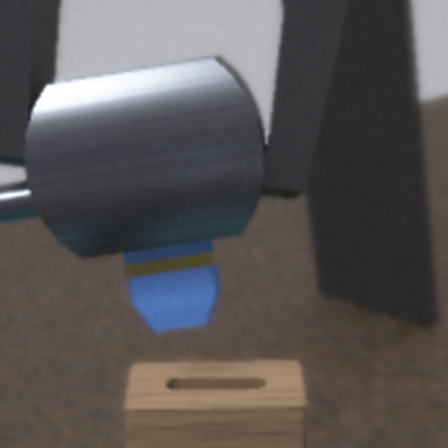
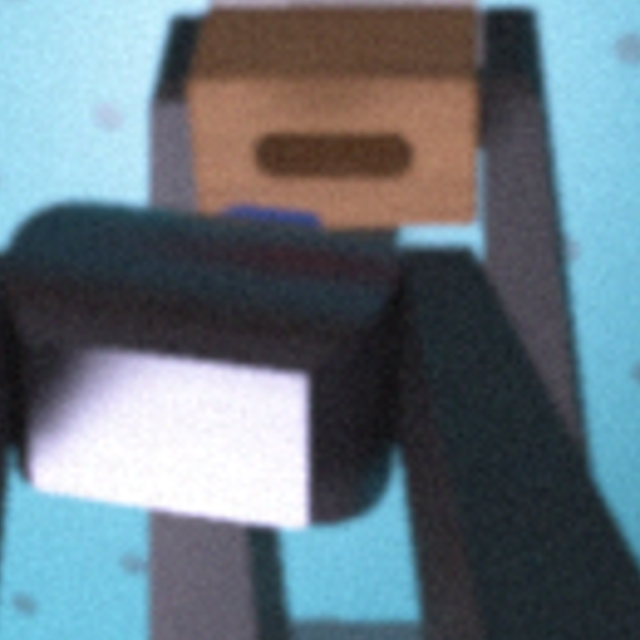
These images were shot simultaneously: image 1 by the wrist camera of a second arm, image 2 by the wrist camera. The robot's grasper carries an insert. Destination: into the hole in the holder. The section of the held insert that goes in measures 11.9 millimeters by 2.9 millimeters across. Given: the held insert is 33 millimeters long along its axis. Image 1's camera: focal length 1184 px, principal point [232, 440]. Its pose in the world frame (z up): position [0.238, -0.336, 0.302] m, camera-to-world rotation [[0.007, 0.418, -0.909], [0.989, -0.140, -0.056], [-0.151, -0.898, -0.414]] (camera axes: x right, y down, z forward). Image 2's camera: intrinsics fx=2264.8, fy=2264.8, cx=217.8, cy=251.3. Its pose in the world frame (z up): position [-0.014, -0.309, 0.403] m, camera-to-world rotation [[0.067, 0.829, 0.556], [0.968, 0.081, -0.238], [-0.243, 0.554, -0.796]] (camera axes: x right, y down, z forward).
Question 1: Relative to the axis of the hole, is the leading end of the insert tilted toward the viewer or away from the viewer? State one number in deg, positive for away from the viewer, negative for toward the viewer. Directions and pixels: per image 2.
6

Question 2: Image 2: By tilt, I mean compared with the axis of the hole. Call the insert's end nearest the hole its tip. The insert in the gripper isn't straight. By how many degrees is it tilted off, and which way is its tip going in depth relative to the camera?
6°, tip away from the camera

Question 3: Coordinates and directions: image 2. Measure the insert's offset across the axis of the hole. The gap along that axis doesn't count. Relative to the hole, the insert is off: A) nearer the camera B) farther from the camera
B

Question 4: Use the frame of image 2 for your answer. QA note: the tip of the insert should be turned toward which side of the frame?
Left
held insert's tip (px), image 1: [181, 325]
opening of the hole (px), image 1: [215, 382]
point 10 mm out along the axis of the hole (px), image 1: [214, 313]
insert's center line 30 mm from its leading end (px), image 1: [140, 94]
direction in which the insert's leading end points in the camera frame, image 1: [0.16, 0.93, 0.33]
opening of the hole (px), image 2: [333, 156]
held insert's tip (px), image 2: [274, 217]
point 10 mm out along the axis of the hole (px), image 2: [325, 223]
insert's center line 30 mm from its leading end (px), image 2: [176, 411]
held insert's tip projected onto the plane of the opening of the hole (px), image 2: [283, 160]
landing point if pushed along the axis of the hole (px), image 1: [184, 384]

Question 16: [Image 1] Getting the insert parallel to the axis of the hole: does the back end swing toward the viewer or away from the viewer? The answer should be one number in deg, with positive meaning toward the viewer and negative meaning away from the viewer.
7

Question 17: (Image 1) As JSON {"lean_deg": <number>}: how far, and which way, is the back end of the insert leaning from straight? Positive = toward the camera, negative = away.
{"lean_deg": -7}

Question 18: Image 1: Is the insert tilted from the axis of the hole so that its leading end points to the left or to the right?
right

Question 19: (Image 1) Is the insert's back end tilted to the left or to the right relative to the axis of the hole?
left

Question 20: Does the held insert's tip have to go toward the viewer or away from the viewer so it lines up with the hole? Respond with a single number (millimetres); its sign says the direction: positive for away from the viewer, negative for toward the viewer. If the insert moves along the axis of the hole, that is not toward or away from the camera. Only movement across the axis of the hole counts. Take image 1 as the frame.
0.3
